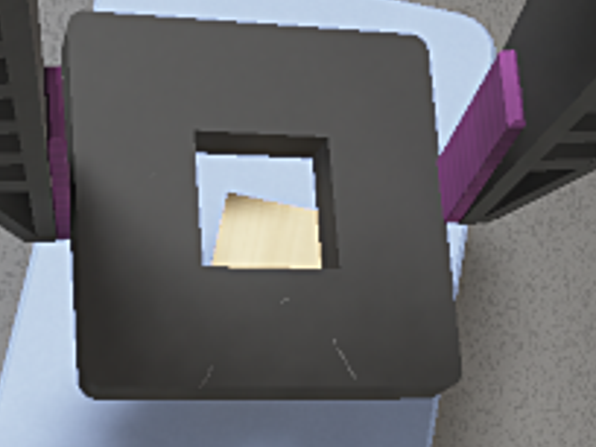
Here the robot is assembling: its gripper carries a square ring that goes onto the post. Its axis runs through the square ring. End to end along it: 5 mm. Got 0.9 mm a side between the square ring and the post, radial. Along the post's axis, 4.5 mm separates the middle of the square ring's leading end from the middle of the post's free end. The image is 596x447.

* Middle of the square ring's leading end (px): (253, 220)
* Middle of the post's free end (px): (273, 257)
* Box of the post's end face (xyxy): [204, 191, 341, 323]
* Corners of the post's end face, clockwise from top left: (227, 191), (341, 216), (320, 323), (204, 298)
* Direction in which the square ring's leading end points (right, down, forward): [-0.22, 0.17, 0.96]
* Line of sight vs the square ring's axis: 29°
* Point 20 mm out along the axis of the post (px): (300, 176)
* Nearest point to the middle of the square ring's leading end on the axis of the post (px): (279, 241)
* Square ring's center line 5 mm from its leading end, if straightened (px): (258, 200)
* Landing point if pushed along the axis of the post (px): (248, 236)
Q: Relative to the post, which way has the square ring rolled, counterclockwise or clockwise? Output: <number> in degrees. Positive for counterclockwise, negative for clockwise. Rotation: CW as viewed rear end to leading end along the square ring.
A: 16
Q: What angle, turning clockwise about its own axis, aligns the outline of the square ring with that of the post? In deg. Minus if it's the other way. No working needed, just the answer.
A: 16
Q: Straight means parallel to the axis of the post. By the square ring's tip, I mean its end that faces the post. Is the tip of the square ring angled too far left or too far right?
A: Too far left
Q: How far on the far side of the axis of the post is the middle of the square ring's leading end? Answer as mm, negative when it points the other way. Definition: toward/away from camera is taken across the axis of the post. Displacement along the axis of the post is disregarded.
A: 2
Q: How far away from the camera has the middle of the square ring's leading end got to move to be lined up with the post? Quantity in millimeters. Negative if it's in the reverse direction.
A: -2
